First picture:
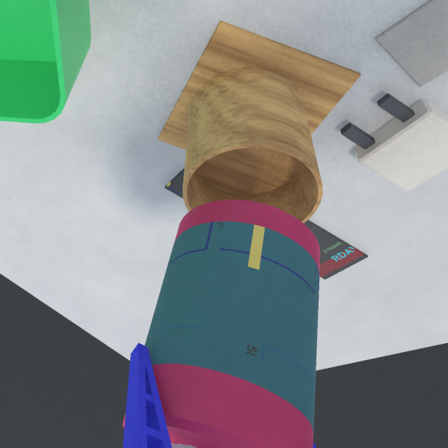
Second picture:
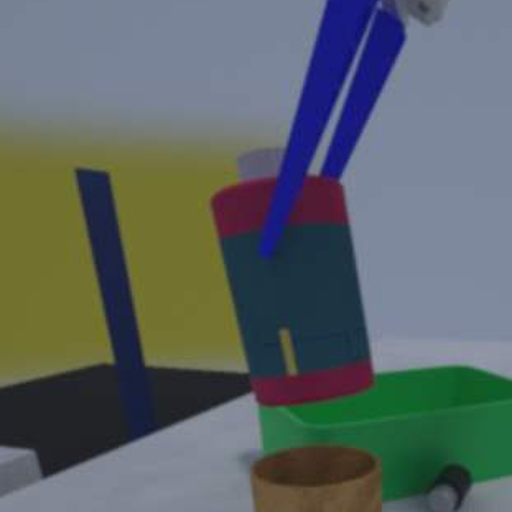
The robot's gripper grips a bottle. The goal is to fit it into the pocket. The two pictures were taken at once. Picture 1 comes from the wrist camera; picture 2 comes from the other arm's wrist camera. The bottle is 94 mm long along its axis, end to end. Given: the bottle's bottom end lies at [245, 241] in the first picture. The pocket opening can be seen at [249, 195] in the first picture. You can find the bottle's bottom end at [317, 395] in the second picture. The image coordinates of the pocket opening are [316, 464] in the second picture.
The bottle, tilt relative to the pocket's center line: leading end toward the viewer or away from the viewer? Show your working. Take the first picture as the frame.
If it were straight, the bottle would be seen about 49° from end-on
It's seen about 53° from end-on
Its back end leans 53 - 49 = 4° away from the viewer, so its leading end points toward the viewer
Final answer: toward
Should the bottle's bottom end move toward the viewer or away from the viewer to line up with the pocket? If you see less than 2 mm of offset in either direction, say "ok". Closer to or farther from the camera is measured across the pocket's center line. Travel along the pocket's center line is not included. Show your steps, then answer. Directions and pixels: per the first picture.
The first picture: leading end at [245, 241], pocket at [249, 195]
The second picture: leading end at [317, 395], pocket at [316, 464]
Let g be the gap along the axis, d the offset away from the first picture's camera, and s the offset to the right in the first picture
s ≈ -2.7 mm
In the first picture it looks 18.1 mm out along the axis: 0.69 g + 0.72 d + 0.01 s = 18.1
In the second picture it looks 30.7 mm out along the axis: 0.94 g - 0.16 d - 0.29 s = 30.7
Solving: g = 31.0 mm, d = -4.6 mm
Final answer: away
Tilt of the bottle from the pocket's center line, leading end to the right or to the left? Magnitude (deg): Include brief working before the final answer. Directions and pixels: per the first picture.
Leading end at [245, 241]
50 mm back along its center line: [226, 359]
If it were straight, that would be at [251, 360]
The difference has a component of 25.9 px to the left
At about 3.23 px/mm, that's 25.9 / 3.23 = 8.0 mm
Its back end leans asin(8.0 / 50) = 9° that way, so its leading end points to the right
Final answer: right, 9°
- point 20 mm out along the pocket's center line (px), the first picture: [251, 229]
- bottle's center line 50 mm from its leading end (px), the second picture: [293, 276]
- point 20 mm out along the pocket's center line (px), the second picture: [312, 422]
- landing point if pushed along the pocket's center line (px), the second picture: [321, 460]
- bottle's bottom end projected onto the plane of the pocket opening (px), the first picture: [242, 188]
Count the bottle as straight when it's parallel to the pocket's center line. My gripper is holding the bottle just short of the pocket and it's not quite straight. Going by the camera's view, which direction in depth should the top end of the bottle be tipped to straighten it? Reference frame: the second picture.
Toward the camera
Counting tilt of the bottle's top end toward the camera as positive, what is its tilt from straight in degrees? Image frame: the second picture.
-7°
